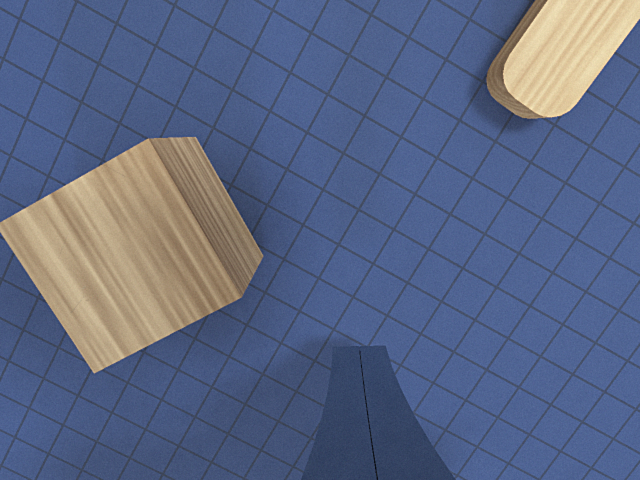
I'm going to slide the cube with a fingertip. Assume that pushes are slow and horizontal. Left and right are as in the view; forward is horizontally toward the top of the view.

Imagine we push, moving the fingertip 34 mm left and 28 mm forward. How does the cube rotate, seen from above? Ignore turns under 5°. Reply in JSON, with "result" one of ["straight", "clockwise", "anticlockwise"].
{"result": "anticlockwise"}

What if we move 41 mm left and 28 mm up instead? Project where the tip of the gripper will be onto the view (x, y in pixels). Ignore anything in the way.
[138, 426]

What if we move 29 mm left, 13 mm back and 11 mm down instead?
[243, 387]
